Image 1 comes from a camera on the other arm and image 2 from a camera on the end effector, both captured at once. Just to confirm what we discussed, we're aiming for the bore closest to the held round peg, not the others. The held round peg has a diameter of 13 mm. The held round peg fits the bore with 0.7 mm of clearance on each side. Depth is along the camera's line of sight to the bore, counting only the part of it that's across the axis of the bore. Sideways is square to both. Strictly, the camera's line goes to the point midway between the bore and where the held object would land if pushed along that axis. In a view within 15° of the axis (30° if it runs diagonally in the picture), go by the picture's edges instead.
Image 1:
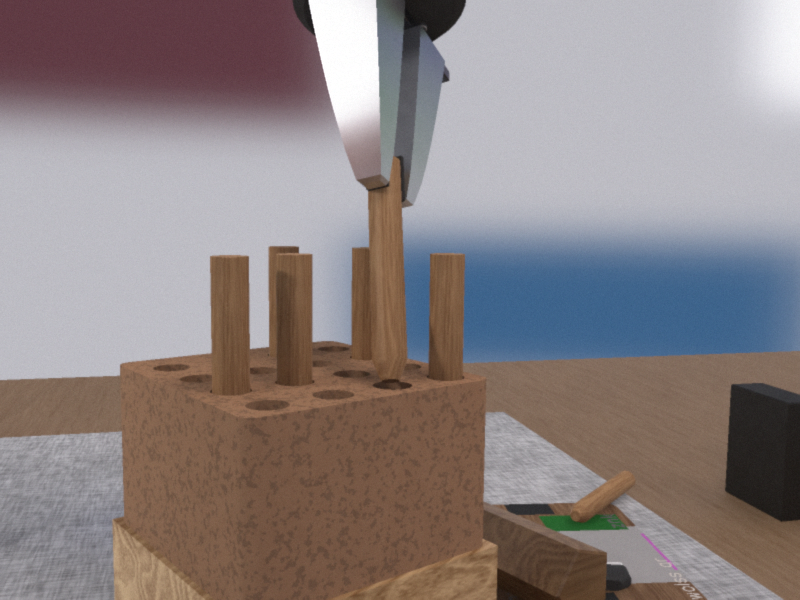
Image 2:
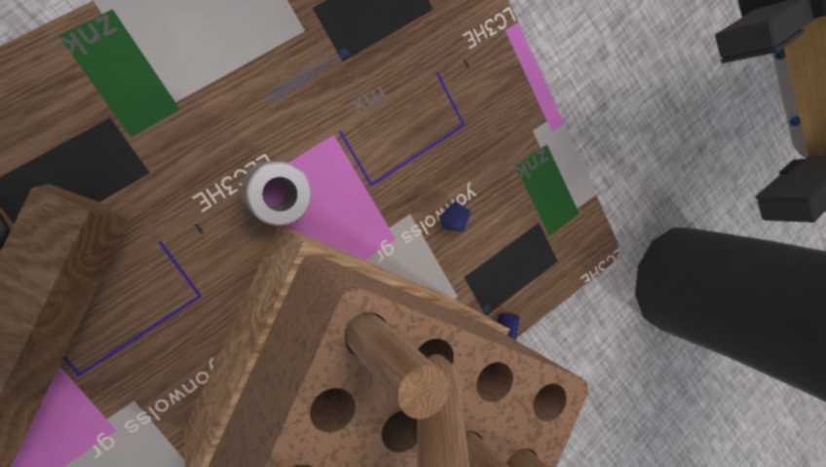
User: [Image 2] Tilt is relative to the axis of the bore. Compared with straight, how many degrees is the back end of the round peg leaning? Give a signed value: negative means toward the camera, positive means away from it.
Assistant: -7°
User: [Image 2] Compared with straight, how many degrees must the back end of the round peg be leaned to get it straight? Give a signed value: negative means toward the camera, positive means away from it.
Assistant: +7°
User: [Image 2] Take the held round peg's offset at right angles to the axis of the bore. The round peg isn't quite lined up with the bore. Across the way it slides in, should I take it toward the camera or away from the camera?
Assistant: toward
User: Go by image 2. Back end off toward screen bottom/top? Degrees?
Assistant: Toward screen bottom, 24°
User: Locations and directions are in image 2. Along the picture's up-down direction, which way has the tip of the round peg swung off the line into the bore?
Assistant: Upward
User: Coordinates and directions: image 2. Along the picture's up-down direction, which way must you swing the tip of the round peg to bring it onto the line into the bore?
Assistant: Downward
